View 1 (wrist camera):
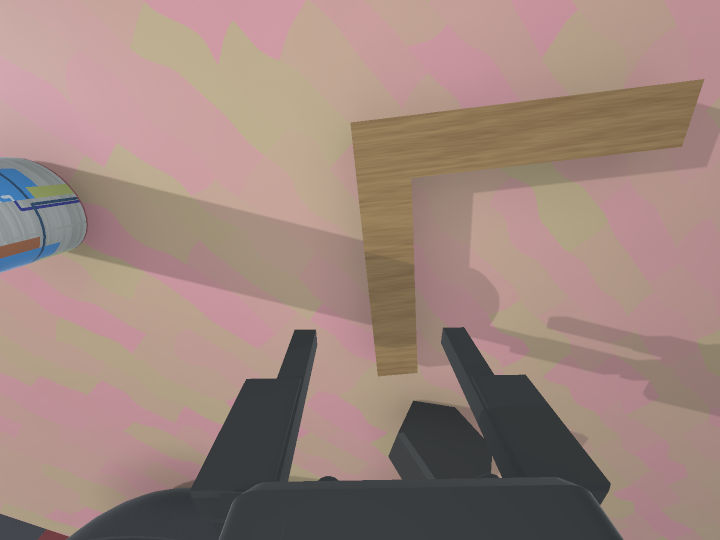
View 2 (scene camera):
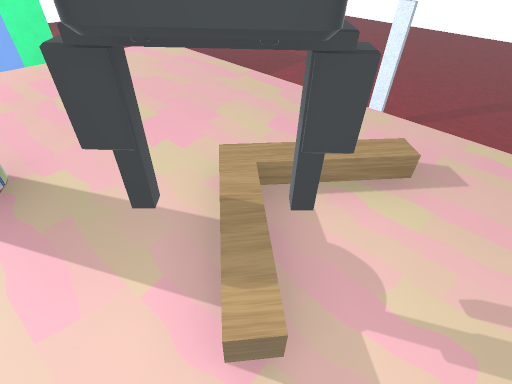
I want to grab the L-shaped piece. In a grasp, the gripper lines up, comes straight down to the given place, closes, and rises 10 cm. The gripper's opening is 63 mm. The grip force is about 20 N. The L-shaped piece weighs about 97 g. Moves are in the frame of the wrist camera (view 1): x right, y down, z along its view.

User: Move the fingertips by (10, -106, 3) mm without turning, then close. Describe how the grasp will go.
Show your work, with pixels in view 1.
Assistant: Open fingertips: (337, 130) and (459, 128)
Their height above the table: 4 mm
Way in: a finger hits the L-shaped piece at (492, 133).
Answer: A finger hits the L-shaped piece on the way in.
